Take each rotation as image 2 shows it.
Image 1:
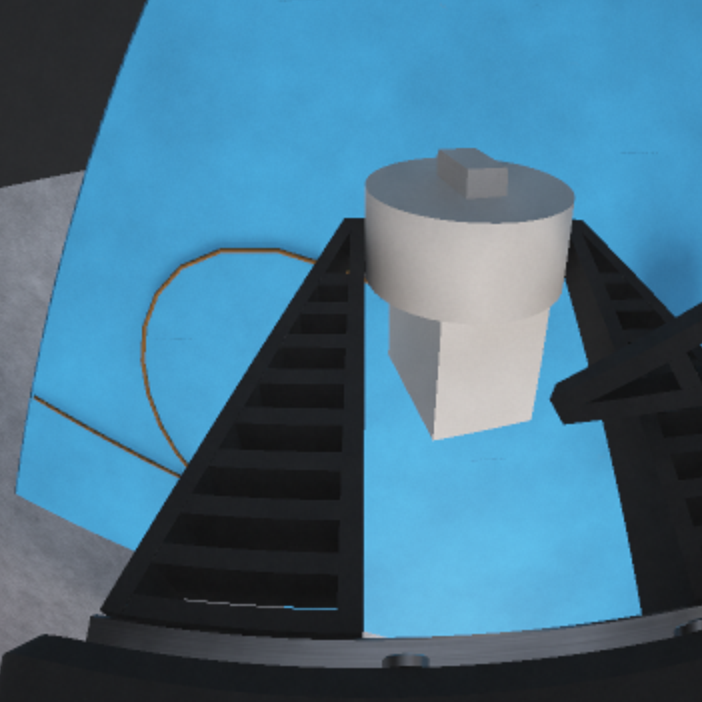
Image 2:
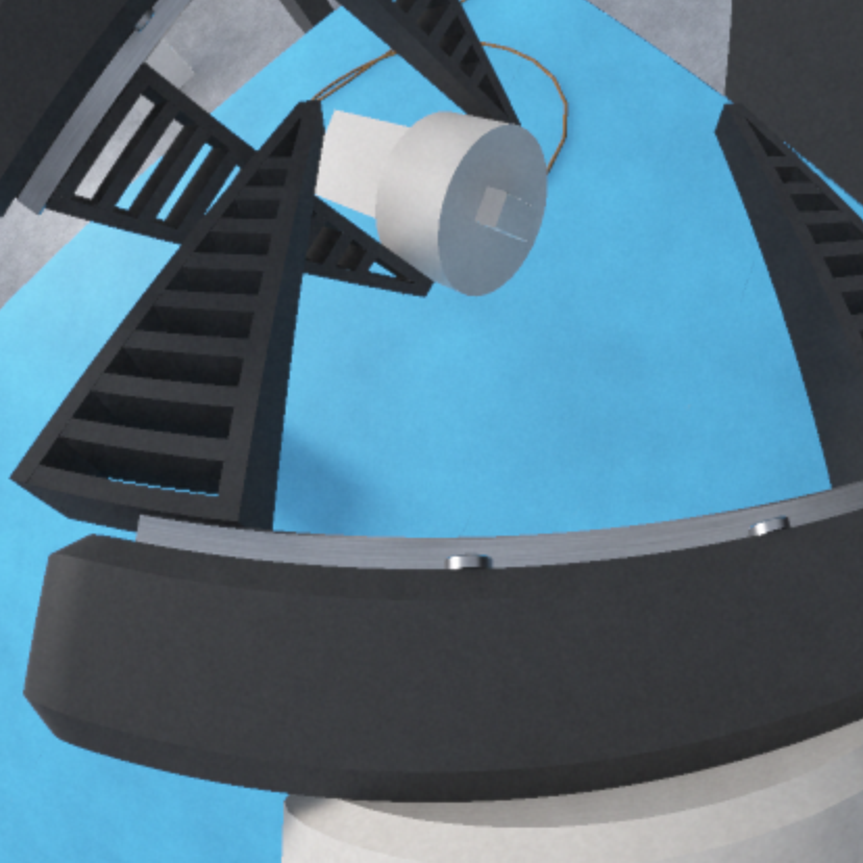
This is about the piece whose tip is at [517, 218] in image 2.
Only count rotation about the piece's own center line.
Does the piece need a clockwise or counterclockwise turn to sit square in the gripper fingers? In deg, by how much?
clockwise, 14.4 deg
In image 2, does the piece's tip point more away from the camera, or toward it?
toward
